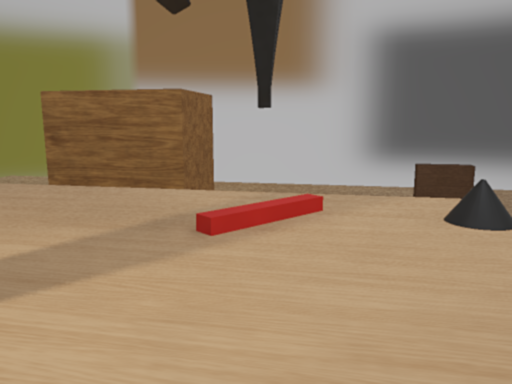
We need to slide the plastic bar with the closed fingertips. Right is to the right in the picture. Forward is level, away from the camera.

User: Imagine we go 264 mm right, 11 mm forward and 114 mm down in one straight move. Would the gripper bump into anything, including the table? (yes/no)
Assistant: yes
